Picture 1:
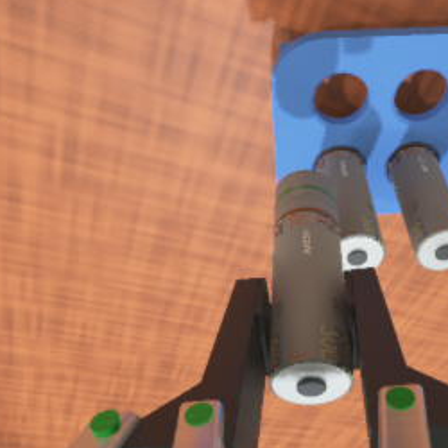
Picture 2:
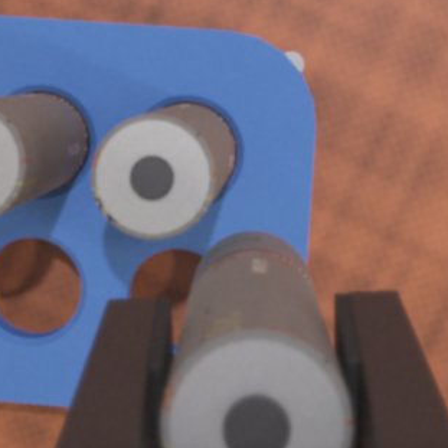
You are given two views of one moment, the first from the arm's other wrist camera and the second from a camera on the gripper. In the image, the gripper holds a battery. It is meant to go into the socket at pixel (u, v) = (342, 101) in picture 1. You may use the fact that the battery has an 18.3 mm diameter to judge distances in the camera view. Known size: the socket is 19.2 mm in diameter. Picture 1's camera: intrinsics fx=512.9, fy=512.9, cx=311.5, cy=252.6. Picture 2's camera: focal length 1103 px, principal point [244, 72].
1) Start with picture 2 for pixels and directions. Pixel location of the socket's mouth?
[176, 300]
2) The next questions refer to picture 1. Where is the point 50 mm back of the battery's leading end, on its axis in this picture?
[309, 327]
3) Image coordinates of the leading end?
[305, 193]
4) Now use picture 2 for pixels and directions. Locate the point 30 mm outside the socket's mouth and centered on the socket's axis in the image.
[155, 340]
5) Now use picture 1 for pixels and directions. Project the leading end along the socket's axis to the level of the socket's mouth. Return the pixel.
[298, 131]
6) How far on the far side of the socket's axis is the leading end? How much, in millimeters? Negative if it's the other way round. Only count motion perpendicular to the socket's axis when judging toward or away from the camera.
7.9
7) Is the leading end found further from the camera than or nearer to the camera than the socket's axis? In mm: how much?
Further, 7.9 mm
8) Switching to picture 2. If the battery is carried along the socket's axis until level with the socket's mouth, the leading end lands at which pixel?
[261, 251]
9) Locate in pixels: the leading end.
[252, 289]
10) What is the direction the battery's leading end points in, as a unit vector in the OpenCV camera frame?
[0.00, 0.00, 1.00]
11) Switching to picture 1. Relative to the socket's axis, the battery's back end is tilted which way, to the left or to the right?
Left
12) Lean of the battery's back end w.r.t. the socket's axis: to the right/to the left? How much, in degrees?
Left, 3°
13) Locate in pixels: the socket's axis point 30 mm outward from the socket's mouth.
[354, 150]
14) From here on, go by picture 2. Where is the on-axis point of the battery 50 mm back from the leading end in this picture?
[255, 382]
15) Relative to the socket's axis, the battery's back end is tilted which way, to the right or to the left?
Right
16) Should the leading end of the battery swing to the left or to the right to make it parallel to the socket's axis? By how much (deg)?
Right, 3°
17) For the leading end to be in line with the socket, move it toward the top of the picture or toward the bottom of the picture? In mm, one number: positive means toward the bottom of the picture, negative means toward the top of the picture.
9.4
